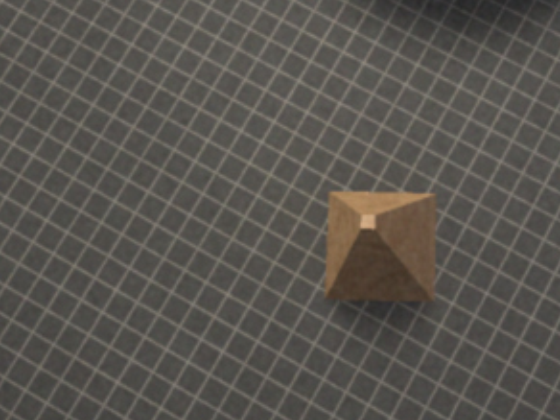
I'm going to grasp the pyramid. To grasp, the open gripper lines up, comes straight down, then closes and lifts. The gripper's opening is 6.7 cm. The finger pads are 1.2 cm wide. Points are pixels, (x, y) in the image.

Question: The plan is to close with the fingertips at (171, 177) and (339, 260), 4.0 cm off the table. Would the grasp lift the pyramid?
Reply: No
